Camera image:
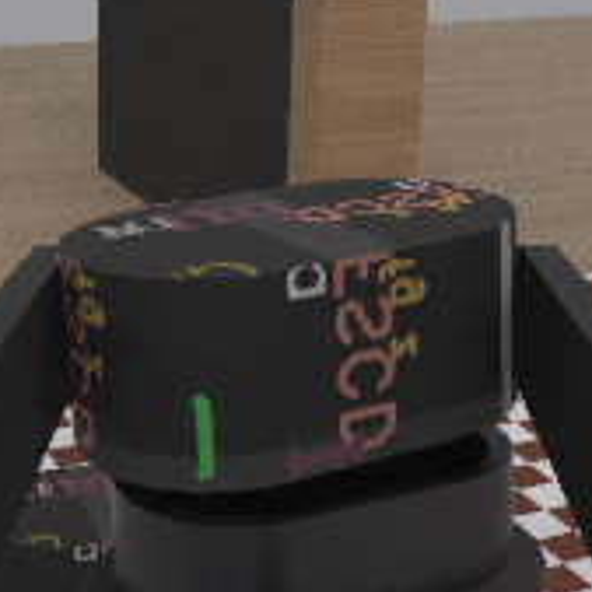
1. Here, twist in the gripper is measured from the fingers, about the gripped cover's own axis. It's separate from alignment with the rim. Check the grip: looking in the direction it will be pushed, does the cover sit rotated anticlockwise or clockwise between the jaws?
It sits rotated anticlockwise between the jaws.
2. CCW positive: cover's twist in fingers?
+29°
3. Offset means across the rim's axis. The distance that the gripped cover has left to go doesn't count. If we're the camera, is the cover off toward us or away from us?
away from us
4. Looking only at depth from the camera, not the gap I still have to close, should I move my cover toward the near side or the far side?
Toward the near side.
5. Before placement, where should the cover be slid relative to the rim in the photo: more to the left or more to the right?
It should be slid more to the right.
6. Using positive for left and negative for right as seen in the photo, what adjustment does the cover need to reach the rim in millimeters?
-1.7 mm
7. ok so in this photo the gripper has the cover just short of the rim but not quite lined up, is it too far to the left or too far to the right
too far to the left
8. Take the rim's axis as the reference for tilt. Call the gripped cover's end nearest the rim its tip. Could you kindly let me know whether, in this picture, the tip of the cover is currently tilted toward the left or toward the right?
The tip is tilted toward the right.
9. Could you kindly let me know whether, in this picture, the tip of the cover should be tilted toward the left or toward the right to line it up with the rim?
The tip should be tilted toward the left.
